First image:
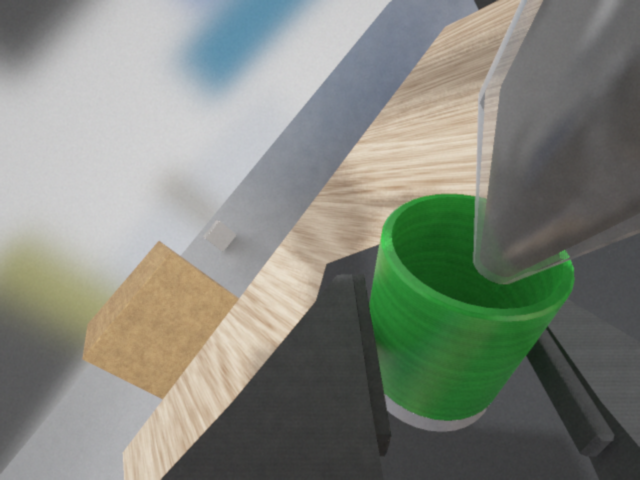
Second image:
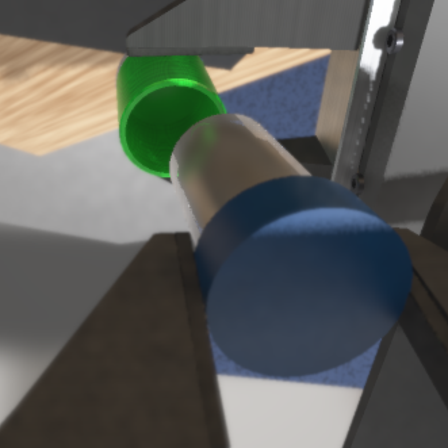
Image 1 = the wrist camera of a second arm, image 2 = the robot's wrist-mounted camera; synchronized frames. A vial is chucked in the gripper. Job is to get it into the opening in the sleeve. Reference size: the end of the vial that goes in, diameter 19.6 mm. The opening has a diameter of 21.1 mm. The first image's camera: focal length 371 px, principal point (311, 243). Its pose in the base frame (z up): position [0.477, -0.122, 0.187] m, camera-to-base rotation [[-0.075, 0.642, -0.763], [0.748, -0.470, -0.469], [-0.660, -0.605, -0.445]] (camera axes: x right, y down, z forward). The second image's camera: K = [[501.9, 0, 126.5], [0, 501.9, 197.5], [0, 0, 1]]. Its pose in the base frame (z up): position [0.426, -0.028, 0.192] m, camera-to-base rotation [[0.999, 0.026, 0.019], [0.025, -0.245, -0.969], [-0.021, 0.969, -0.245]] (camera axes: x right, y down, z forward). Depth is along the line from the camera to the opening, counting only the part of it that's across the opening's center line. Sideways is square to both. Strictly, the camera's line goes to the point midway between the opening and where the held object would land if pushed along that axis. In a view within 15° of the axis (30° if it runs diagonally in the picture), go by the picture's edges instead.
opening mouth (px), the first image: (473, 244)
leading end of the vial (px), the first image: (494, 267)
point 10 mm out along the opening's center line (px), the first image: (499, 178)
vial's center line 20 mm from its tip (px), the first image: (617, 99)
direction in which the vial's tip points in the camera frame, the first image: [-0.13, 0.70, 0.70]
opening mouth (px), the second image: (173, 131)
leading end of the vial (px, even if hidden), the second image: (202, 133)
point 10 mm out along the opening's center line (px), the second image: (179, 154)
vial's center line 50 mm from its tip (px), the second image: (287, 265)
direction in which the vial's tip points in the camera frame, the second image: [-0.08, -0.44, 0.89]
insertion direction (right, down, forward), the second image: [-0.04, -0.56, 0.83]
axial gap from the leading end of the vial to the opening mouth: 1.7 mm
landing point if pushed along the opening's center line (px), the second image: (200, 129)
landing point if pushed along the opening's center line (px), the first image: (489, 277)
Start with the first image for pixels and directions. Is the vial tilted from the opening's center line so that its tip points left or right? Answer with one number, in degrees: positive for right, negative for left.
-8
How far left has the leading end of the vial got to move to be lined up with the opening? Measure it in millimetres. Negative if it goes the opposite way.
3.3
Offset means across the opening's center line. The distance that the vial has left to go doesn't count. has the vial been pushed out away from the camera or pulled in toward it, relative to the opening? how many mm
pulled in toward the camera, 4.9 mm
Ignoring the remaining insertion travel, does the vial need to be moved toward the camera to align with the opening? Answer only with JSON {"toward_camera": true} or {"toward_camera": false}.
{"toward_camera": false}
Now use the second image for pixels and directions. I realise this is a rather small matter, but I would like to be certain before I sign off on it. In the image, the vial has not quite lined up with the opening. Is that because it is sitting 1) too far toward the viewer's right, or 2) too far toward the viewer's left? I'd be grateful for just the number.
1
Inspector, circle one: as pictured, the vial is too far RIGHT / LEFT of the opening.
Right
